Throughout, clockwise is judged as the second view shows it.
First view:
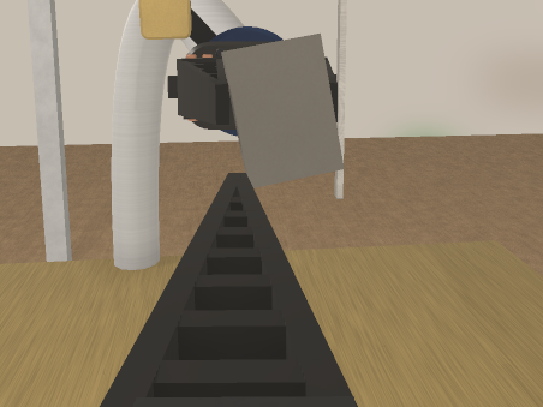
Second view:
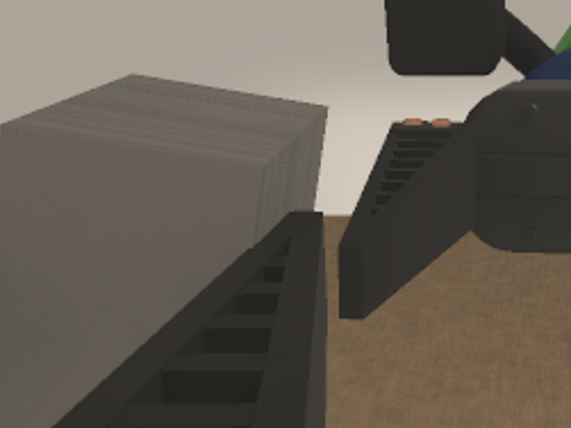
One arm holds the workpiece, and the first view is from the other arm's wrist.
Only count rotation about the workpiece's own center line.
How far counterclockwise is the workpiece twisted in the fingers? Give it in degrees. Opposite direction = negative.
-10
